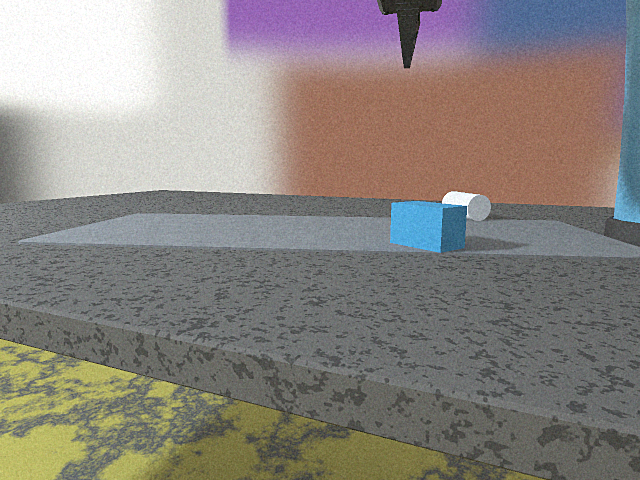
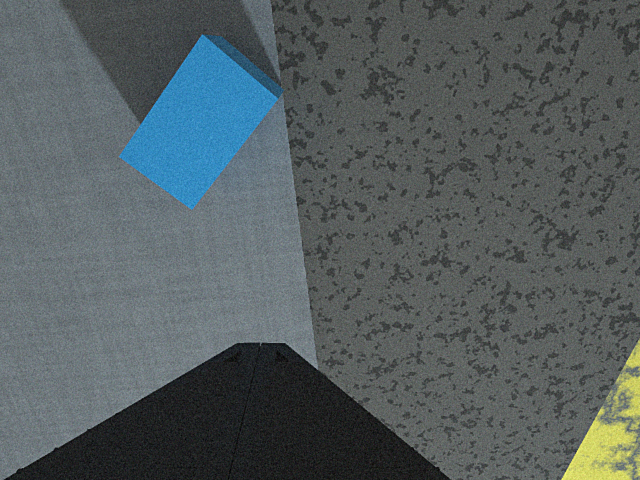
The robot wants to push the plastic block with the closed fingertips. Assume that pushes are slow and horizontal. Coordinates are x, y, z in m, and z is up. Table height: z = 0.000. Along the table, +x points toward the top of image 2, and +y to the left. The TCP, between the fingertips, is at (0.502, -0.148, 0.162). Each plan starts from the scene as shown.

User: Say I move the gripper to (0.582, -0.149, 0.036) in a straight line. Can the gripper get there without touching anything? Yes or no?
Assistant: Yes

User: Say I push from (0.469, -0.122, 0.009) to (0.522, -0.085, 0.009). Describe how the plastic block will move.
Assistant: It slides, and turns clockwise by about 50° (seen from above).

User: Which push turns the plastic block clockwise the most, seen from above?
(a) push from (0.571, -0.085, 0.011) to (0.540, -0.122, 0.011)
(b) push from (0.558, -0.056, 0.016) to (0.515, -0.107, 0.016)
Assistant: (a)

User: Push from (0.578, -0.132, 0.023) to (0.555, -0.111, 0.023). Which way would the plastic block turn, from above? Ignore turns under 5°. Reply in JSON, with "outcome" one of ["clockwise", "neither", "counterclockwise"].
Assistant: {"outcome": "counterclockwise"}

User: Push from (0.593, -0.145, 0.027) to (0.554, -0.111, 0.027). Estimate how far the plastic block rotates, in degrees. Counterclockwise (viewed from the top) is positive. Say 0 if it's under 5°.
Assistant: 15

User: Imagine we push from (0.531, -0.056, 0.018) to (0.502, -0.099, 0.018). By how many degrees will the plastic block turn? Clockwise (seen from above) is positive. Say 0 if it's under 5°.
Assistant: -55
